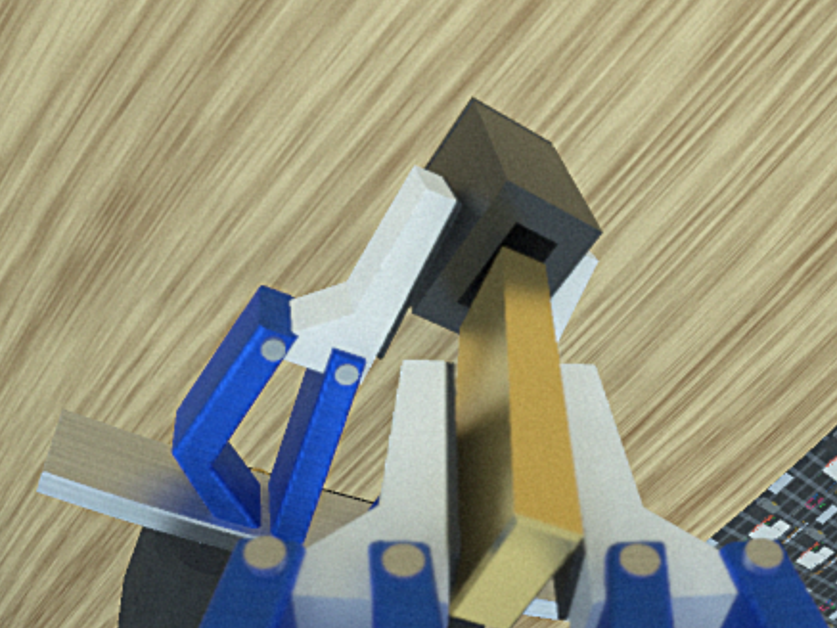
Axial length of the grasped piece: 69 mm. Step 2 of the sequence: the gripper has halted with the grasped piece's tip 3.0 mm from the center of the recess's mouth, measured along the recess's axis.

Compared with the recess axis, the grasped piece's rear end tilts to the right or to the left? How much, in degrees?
left, 7°
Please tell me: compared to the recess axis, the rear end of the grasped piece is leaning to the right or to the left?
left
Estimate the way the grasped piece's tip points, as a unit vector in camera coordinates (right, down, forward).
[0.03, -0.40, 0.91]
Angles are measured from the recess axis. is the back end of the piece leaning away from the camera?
no
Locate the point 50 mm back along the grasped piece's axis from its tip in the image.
(508, 474)
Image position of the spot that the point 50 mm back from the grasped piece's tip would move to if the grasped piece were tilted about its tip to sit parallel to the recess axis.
(565, 499)
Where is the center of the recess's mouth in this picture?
(507, 273)
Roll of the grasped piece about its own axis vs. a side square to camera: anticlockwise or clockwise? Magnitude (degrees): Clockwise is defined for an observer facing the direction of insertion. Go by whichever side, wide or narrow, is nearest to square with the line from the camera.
clockwise, 28°
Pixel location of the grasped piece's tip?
(501, 295)
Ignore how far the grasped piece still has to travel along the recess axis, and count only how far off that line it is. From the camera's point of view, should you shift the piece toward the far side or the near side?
The near side
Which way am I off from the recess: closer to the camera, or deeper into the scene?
Deeper into the scene.
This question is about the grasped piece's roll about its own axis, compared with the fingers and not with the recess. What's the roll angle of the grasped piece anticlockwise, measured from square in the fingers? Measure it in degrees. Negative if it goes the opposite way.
-21
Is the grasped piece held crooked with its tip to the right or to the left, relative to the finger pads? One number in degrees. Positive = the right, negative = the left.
3
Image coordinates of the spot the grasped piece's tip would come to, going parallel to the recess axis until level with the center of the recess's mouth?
(498, 286)
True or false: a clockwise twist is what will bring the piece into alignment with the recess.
True
